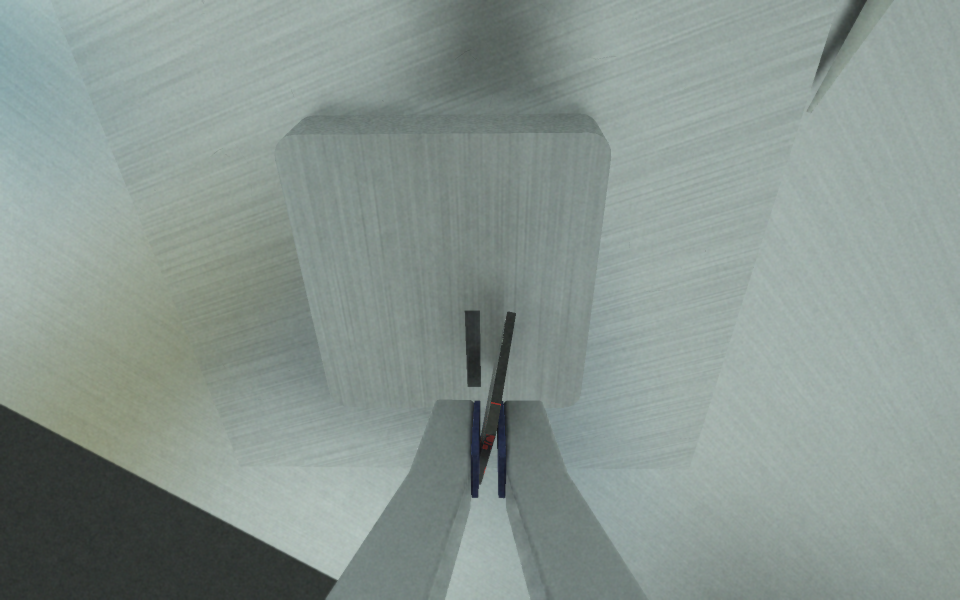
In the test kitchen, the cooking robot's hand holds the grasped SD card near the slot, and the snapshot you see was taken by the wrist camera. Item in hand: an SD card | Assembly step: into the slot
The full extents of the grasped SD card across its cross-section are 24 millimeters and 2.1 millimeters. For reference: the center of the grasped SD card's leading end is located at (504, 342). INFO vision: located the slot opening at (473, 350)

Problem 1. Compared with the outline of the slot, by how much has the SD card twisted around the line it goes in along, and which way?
Clockwise, 8.9°.

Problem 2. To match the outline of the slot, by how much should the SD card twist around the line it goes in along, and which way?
Anticlockwise, 8.9°.

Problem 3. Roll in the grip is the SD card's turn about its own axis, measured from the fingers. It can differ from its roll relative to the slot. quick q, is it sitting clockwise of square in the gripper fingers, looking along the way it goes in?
yes

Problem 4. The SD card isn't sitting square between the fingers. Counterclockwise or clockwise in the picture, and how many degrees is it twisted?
Clockwise, 7.5°

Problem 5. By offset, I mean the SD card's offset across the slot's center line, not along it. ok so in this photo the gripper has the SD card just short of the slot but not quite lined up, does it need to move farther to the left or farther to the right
farther to the left

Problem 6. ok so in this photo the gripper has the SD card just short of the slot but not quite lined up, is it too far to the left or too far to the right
too far to the right

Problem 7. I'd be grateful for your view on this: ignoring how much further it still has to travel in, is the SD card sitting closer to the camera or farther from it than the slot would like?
closer

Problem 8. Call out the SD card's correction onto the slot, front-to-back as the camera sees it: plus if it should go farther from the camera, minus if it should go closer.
+5.3 mm

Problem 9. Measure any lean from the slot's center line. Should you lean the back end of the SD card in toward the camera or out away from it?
toward

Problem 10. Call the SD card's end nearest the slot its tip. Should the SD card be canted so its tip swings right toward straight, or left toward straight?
Left

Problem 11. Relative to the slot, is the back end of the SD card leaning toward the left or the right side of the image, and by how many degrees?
Toward the left side, 8.7 degrees

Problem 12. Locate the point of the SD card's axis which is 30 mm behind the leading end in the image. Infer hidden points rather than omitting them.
(484, 452)

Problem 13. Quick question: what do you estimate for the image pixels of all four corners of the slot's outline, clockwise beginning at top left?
(464, 310), (479, 310), (481, 386), (467, 386)

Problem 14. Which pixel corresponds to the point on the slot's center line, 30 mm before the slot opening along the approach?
(469, 440)

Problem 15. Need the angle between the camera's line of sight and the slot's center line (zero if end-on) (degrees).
39.6 degrees

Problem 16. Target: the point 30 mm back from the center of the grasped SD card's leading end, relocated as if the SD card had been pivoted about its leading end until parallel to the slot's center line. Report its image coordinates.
(506, 435)

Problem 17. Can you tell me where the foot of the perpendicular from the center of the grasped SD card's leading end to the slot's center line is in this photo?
(472, 358)

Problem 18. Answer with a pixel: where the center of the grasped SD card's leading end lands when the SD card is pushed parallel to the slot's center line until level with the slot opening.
(503, 334)
